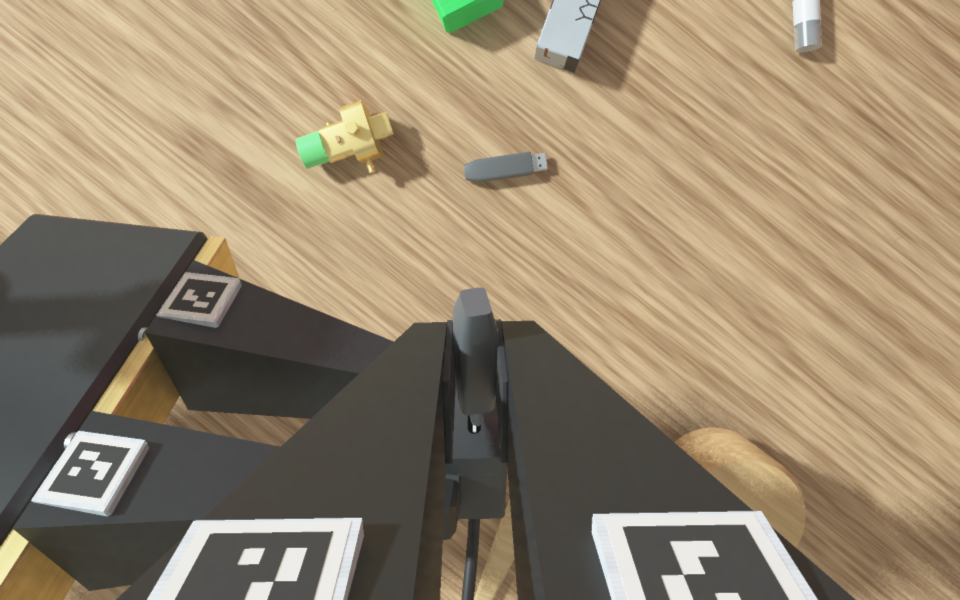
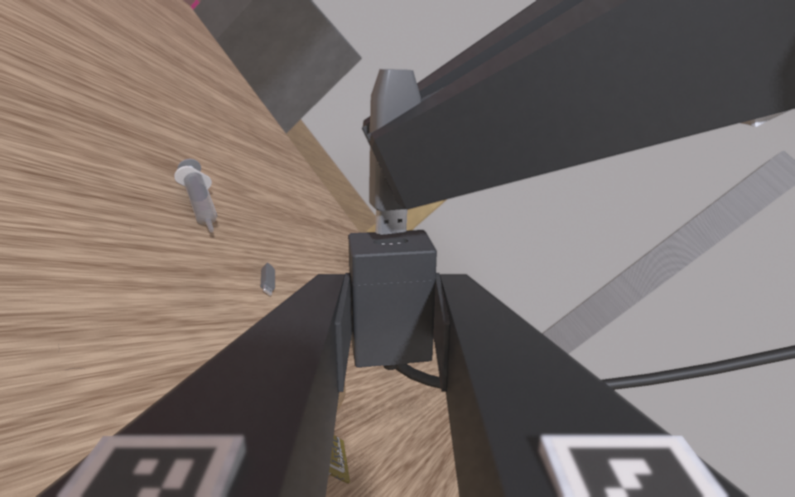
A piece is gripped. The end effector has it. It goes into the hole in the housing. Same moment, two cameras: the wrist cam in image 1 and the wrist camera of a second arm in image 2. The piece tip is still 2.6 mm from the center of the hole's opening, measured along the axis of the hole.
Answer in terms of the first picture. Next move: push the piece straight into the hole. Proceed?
No. Roll the piece 11.5 degrees clockwise, as seen from its rear end. Then guide it straight in.
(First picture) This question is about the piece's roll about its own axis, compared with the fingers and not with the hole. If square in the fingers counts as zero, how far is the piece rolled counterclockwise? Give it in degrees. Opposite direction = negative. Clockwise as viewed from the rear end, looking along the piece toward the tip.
+11.5
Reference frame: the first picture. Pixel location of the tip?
(474, 411)
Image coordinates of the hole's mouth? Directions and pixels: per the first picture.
(474, 417)
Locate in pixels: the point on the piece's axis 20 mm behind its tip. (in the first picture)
(474, 361)
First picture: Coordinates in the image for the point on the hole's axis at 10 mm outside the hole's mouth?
(473, 393)
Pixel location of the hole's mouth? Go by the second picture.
(390, 241)
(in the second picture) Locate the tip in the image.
(390, 232)
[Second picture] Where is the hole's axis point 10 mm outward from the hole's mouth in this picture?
(391, 204)
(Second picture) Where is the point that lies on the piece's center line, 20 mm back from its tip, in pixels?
(393, 154)
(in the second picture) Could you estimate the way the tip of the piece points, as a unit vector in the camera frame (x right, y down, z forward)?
[-0.03, 0.93, 0.36]
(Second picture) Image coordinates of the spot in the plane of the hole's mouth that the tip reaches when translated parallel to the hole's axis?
(390, 241)
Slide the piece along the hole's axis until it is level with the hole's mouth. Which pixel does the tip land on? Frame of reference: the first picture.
(474, 417)
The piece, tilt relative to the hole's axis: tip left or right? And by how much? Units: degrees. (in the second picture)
1.6 degrees left
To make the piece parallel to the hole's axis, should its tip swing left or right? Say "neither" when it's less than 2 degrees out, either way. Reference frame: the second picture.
neither
